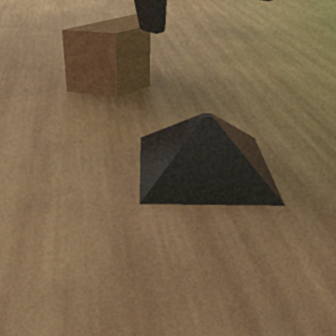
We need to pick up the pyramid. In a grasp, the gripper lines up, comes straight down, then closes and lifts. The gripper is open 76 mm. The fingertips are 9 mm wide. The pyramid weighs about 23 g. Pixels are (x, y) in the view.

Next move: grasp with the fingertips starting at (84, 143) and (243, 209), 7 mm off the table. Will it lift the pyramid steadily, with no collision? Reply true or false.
false
